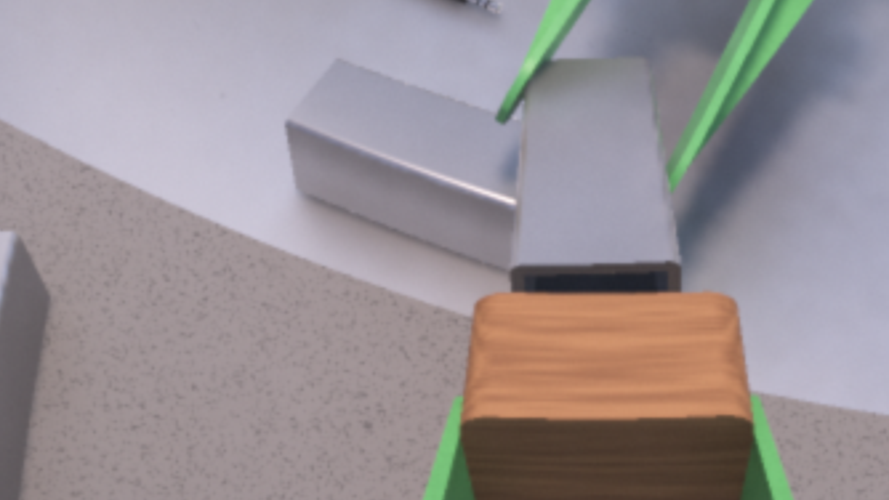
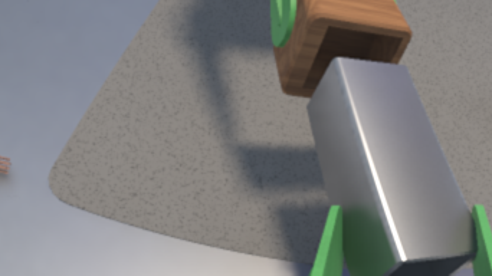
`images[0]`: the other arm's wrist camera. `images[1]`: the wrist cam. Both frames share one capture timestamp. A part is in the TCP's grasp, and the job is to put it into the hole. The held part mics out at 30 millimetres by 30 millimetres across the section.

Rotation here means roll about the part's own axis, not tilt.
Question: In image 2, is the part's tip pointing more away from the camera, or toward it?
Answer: away
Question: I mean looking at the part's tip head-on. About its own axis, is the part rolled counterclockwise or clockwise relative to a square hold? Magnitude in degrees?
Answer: counterclockwise, 28°
